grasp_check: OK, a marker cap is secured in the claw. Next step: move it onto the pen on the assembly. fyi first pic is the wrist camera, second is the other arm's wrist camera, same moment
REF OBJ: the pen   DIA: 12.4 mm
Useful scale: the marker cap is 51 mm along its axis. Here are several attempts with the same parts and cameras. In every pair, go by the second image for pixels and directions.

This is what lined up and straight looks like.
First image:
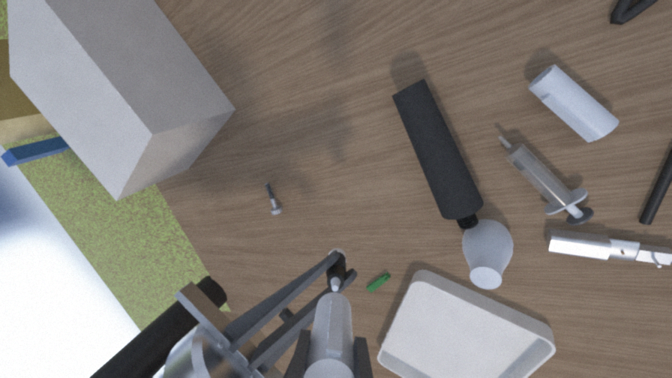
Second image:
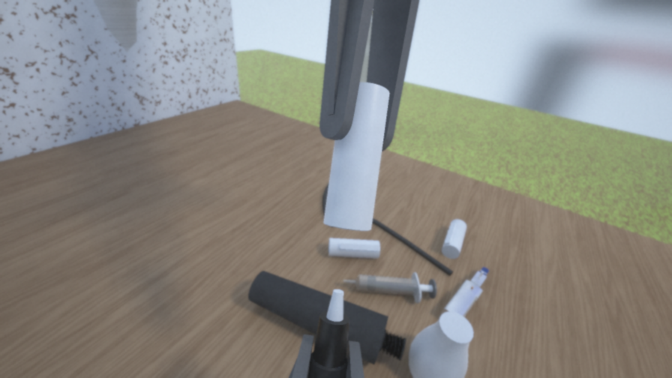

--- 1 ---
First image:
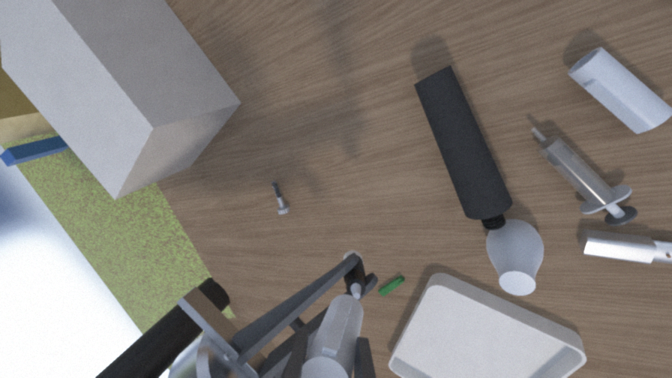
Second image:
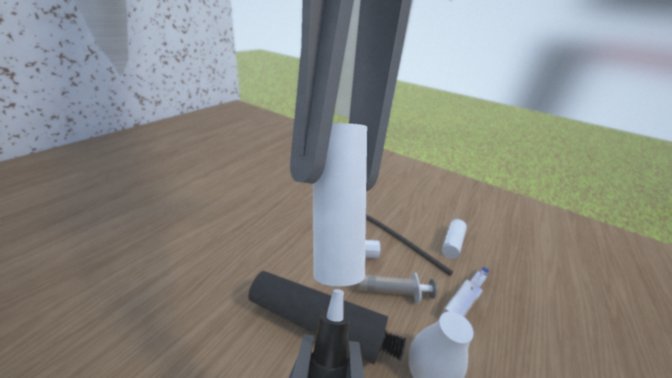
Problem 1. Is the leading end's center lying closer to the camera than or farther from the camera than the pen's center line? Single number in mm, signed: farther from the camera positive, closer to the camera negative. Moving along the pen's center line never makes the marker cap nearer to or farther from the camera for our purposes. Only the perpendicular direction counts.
-7.2

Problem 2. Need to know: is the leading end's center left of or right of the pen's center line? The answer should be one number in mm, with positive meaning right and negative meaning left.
-0.5

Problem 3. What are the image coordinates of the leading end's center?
(339, 275)

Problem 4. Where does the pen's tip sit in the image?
(338, 291)

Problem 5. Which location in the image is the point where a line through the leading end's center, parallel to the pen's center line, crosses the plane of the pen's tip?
(336, 298)

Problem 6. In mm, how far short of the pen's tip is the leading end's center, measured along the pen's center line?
7.8 mm

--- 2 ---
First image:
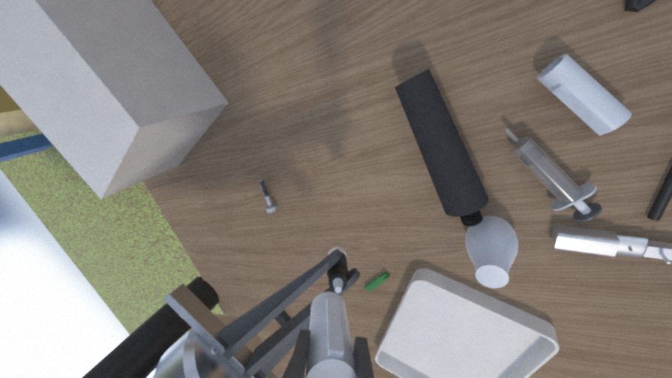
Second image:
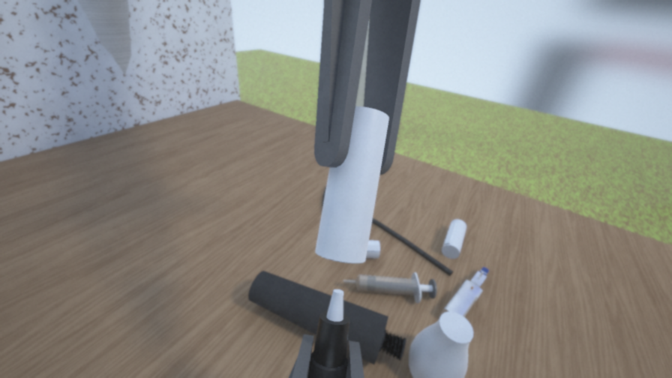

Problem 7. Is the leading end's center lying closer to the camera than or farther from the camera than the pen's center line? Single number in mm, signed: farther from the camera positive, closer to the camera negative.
-6.1

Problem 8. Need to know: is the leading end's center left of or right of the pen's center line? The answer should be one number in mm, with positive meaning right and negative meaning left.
-1.1

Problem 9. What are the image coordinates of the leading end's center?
(340, 256)

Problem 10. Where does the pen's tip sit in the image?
(338, 291)

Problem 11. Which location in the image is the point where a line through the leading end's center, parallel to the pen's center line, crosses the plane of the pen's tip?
(334, 296)

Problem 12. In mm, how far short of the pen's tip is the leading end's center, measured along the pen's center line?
14.2 mm
